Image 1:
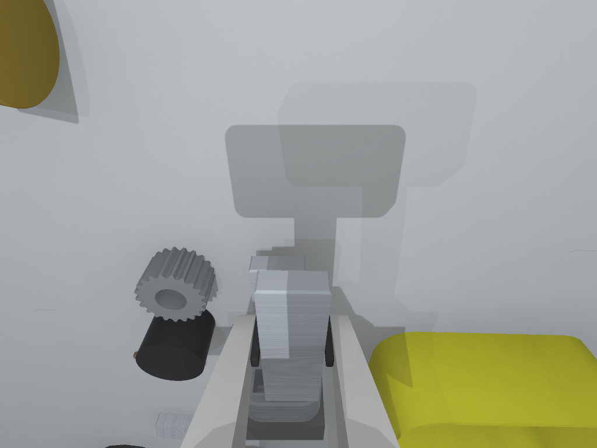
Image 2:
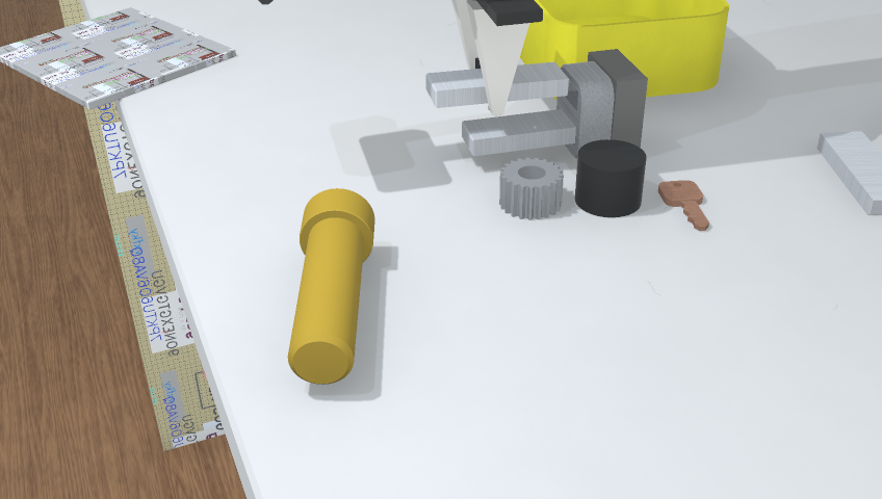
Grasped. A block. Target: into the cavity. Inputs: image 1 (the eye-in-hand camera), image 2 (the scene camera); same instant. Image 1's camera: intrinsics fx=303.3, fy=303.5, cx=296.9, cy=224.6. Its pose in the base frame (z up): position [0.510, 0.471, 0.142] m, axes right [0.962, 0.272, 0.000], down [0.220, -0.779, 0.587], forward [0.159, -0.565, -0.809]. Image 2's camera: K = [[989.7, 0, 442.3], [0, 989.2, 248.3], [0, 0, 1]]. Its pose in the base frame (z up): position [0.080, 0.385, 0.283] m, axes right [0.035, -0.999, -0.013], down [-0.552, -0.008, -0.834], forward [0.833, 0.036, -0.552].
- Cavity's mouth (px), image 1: (280, 380)
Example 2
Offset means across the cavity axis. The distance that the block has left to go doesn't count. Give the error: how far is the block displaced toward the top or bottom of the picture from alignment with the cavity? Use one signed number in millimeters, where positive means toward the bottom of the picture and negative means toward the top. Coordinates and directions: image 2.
-7.2 mm
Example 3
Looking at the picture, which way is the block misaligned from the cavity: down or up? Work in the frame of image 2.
Up
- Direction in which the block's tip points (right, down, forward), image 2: [0.97, -0.12, 0.19]
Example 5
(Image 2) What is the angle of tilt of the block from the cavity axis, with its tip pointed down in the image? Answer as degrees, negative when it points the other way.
1
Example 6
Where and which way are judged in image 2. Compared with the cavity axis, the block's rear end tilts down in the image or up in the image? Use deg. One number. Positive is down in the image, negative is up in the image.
-1
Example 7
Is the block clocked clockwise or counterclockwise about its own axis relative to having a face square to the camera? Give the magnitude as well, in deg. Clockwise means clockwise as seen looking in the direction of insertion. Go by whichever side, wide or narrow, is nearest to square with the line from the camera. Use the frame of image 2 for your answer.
Clockwise, 25 degrees
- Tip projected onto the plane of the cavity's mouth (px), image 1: (292, 393)
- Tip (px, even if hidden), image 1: (292, 390)
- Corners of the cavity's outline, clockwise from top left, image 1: (255, 369), (305, 369), (306, 392), (252, 392)
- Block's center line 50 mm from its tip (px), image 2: (465, 87)
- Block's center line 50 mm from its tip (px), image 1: (292, 317)
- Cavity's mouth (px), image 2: (569, 92)
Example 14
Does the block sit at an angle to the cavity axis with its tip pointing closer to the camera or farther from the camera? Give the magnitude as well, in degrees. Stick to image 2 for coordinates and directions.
0 degrees
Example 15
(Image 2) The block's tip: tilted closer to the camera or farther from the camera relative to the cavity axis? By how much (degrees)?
0 degrees
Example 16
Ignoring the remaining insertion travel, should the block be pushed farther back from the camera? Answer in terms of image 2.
No.
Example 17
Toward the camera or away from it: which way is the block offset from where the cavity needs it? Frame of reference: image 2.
Away
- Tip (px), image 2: (562, 78)
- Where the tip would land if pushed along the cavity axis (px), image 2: (566, 78)
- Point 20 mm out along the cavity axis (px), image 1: (278, 355)
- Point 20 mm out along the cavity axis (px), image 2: (531, 96)
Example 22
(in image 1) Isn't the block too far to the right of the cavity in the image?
Yes
